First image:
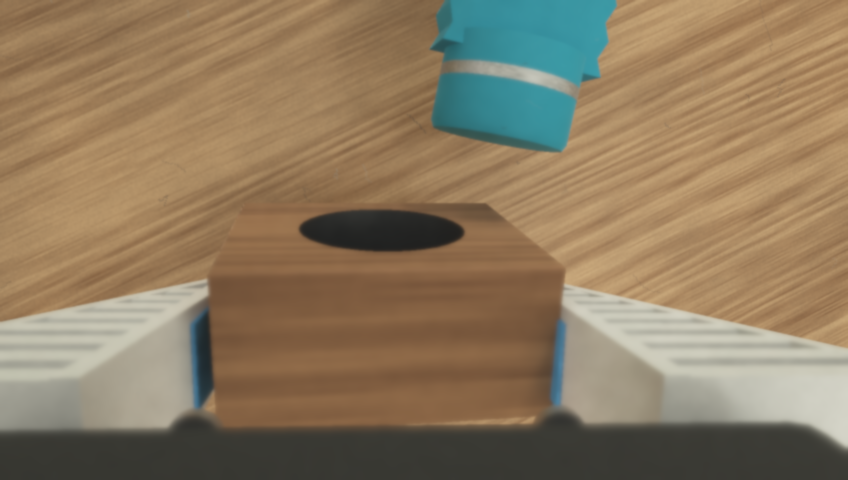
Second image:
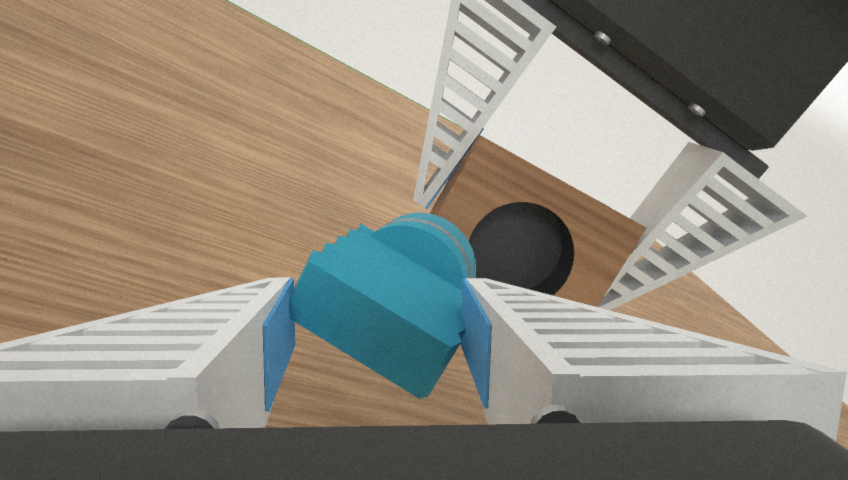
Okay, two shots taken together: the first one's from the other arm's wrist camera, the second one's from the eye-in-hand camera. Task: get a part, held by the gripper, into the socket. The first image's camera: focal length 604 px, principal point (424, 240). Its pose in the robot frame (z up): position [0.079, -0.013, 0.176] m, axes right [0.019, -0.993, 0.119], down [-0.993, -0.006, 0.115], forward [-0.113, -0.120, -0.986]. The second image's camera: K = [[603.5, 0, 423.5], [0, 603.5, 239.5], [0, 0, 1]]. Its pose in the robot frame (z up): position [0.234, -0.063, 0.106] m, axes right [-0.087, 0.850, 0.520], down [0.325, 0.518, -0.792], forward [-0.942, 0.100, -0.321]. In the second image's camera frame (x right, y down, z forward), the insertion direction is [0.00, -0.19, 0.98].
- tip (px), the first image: (496, 139)
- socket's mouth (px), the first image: (382, 227)
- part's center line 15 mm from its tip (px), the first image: (511, 68)
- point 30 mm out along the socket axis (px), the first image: (385, 64)
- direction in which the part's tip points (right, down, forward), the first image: [-0.20, 0.97, 0.11]
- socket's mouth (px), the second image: (520, 255)
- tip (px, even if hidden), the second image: (422, 265)
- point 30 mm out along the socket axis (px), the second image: (539, 282)
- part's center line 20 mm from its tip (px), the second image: (403, 287)
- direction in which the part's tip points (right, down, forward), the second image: [0.22, -0.21, 0.95]
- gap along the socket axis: 15.8 mm
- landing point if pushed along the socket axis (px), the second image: (422, 252)
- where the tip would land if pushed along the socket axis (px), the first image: (491, 212)
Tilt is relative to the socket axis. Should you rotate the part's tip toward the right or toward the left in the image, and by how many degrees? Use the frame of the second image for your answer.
Toward the left, 13°
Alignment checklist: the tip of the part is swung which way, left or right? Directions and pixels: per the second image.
right
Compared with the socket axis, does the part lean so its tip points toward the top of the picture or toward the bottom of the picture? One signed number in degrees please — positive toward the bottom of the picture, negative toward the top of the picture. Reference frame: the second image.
-2
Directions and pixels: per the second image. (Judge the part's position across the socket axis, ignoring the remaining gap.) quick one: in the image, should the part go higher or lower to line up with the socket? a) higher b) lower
b
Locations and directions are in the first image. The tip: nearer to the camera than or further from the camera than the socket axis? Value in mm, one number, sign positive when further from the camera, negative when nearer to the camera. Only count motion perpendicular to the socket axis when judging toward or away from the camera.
17.8
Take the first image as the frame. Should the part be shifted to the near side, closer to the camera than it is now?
Yes
